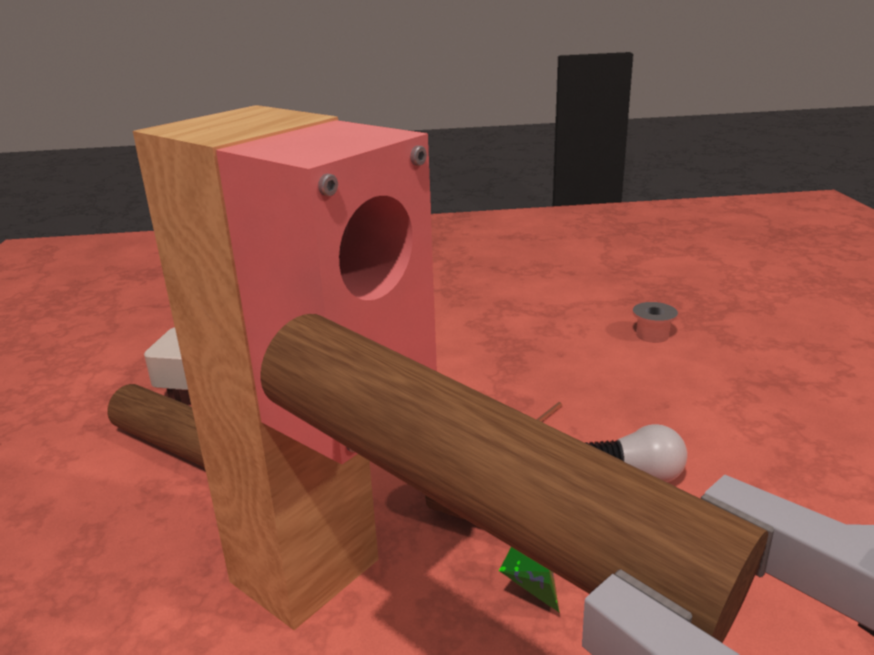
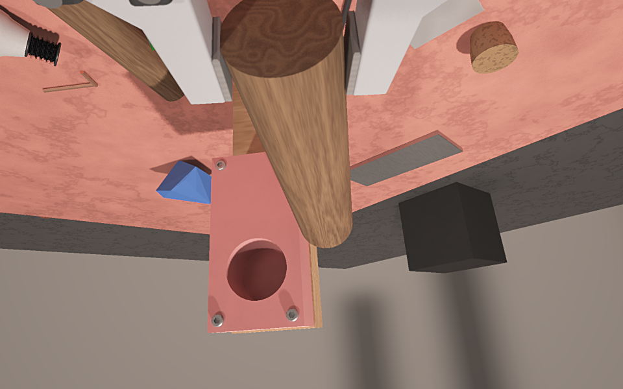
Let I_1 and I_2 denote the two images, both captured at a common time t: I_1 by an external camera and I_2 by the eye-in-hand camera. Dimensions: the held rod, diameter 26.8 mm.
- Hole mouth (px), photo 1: (377, 248)
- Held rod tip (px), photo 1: (299, 360)
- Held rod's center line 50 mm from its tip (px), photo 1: (441, 436)
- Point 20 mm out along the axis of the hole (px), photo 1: (428, 262)
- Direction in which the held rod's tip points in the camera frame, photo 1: [-0.77, -0.34, 0.55]
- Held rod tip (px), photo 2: (326, 222)
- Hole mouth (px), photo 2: (256, 268)
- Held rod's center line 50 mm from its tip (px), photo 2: (315, 178)
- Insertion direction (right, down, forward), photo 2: [0.12, 0.33, 0.94]
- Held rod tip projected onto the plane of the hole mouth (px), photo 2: (326, 225)
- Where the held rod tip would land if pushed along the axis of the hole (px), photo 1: (288, 354)
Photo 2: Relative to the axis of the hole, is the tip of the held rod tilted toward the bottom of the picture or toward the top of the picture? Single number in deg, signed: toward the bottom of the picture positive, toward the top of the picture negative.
5
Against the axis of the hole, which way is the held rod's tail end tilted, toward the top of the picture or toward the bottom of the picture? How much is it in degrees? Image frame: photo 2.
Up, 5°
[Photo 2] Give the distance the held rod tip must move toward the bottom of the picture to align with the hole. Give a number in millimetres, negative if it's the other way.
21.8
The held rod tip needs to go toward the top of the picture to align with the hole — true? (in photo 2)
No
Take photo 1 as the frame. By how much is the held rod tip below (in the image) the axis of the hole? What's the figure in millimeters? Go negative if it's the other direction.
37.3
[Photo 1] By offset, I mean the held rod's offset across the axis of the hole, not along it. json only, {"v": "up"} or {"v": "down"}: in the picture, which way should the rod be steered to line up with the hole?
{"v": "up"}
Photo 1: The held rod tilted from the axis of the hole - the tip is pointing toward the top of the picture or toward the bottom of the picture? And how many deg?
Up, 4°
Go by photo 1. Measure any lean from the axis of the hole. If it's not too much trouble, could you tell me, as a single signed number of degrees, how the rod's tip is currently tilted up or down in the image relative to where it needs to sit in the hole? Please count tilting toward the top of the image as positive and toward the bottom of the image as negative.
+4°
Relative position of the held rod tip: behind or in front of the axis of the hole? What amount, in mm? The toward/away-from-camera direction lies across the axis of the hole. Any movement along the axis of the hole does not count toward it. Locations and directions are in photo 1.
In front, 20.6 mm
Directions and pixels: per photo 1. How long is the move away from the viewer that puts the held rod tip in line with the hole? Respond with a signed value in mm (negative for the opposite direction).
20.6
